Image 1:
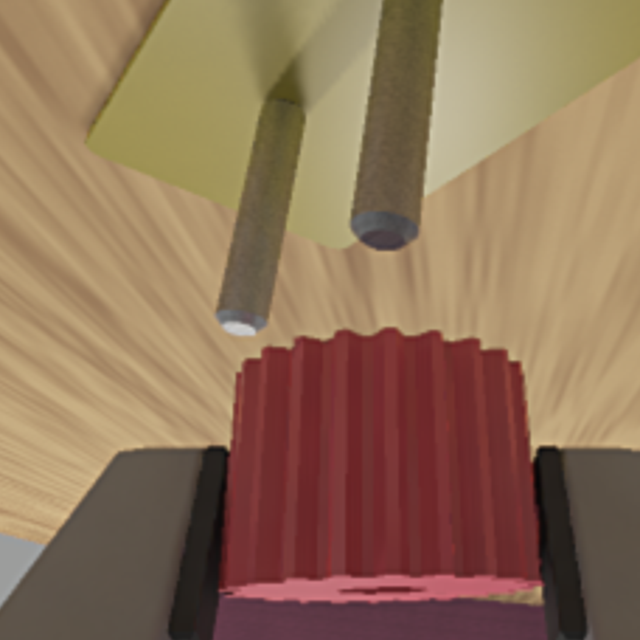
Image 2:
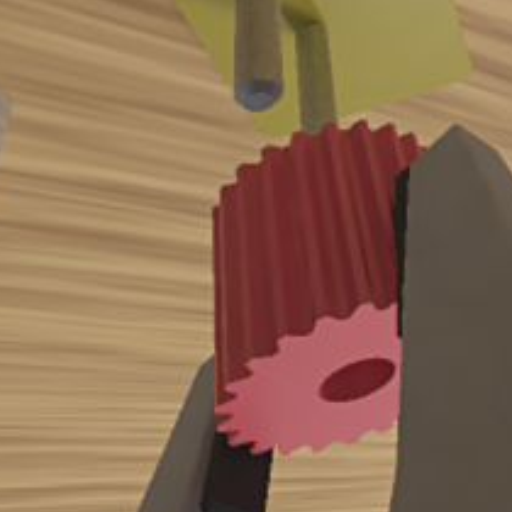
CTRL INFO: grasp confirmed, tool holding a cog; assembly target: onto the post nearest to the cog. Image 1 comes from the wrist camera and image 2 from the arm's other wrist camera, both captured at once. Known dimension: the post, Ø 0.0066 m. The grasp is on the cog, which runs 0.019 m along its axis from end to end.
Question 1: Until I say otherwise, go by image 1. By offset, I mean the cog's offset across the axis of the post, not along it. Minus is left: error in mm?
1.4 mm

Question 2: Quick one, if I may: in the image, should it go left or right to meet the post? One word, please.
left

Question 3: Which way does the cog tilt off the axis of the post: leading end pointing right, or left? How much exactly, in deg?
left, 7°

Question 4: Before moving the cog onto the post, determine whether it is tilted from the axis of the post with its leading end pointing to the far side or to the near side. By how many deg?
far side, 1°

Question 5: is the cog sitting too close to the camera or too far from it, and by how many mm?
too far from the camera, 9.5 mm

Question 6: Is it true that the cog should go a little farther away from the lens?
No
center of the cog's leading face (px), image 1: (381, 381)
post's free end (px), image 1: (383, 241)
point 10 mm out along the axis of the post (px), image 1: (370, 342)
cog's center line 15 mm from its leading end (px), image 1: (382, 543)
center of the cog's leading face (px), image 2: (326, 196)
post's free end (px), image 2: (258, 102)
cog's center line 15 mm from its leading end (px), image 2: (350, 336)
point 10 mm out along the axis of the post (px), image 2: (260, 181)
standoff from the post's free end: 10.3 mm
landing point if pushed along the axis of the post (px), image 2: (319, 118)
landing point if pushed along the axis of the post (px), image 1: (392, 285)
